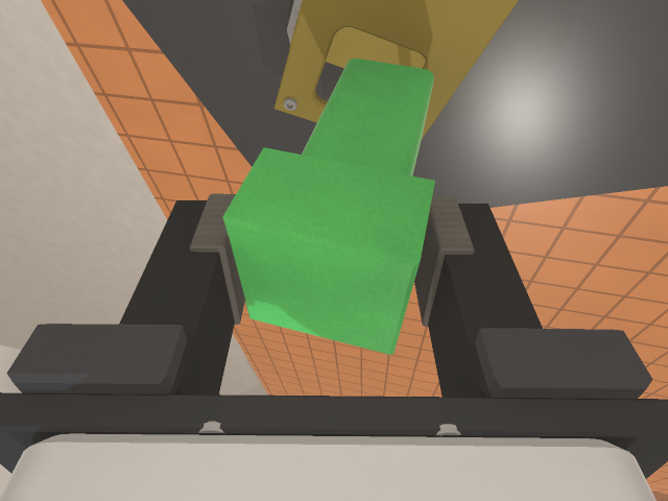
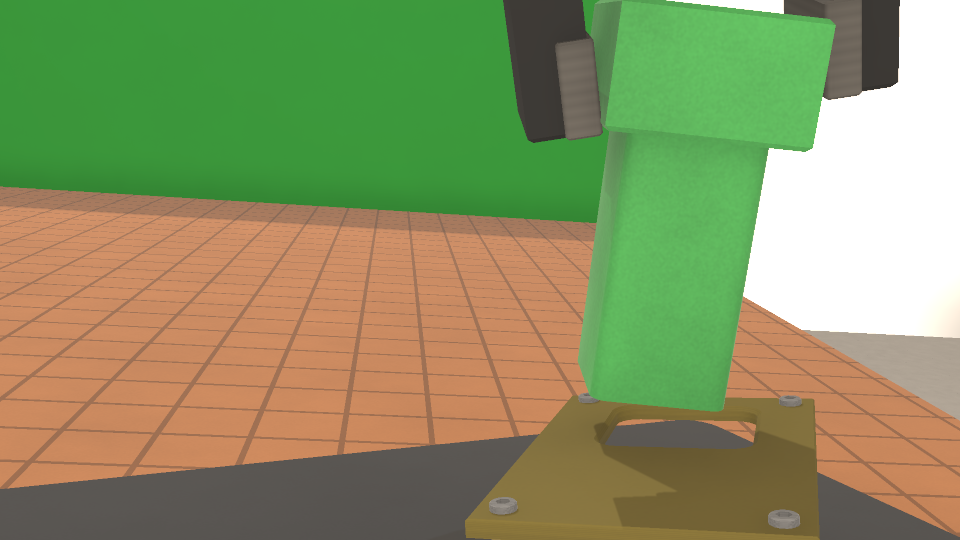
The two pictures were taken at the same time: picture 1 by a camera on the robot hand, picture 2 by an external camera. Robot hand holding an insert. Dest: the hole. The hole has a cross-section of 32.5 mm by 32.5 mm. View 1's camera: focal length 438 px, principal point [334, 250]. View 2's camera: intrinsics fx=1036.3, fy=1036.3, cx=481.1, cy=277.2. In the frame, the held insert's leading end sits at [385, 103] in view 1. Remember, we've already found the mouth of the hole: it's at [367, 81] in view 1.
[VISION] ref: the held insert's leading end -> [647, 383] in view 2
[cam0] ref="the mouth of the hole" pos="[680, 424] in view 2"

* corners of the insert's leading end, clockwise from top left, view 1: [346, 56], [435, 70], [420, 145], [343, 131]
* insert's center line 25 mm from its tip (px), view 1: [369, 148]
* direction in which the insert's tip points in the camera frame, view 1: [0.26, -0.75, 0.60]
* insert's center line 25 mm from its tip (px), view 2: [663, 274]
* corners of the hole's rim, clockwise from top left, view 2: [620, 405], [758, 407], [751, 448], [594, 443]
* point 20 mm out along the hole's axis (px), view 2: [676, 337]
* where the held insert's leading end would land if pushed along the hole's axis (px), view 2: [648, 425]
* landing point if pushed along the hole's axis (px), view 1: [386, 85]
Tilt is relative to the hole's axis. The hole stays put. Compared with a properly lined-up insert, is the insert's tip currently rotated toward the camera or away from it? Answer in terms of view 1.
The tip is rotated 7° away from the camera.
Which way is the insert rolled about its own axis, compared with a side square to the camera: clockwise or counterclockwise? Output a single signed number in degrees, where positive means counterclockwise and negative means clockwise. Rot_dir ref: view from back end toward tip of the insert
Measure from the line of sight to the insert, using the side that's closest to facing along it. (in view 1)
11
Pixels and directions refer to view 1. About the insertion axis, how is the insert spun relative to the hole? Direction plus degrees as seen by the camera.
CCW 19°
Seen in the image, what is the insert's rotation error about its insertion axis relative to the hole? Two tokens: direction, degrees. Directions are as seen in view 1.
anticlockwise 19
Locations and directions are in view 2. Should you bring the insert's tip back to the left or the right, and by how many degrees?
The right, 11°
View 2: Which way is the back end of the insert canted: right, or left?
It's canted right.
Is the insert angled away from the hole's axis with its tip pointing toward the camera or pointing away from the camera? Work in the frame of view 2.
away
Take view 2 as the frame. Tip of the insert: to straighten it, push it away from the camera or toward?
Toward
